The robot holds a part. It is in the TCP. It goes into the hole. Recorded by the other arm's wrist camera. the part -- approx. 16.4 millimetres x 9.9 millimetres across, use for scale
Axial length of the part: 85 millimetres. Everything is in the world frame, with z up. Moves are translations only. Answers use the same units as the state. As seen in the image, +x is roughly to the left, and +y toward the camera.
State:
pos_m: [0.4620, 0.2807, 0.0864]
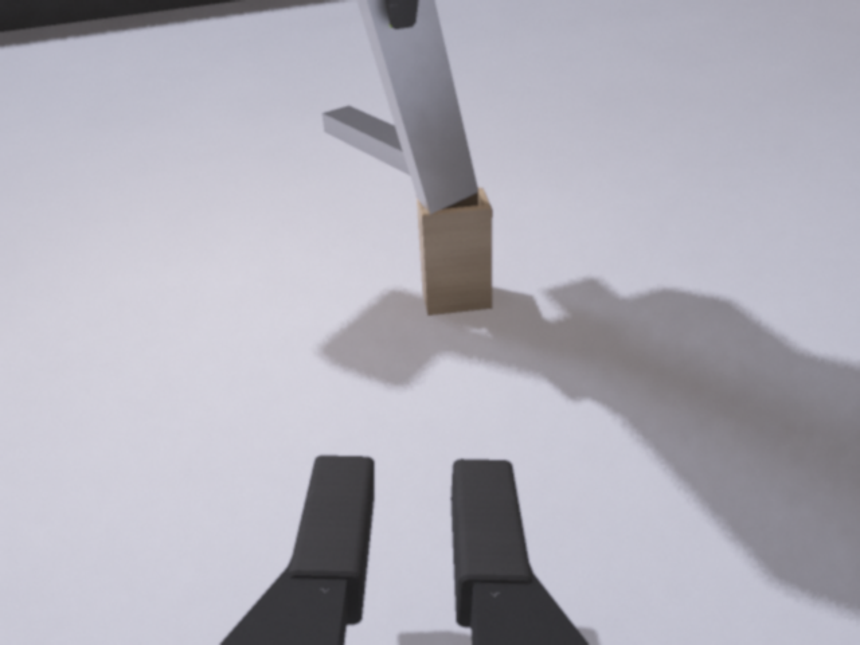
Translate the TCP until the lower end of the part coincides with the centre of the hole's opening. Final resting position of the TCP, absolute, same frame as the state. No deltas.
[0.4601, 0.2793, 0.0839]

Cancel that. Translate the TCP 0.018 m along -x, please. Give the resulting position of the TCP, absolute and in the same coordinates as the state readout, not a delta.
[0.4440, 0.2807, 0.0864]
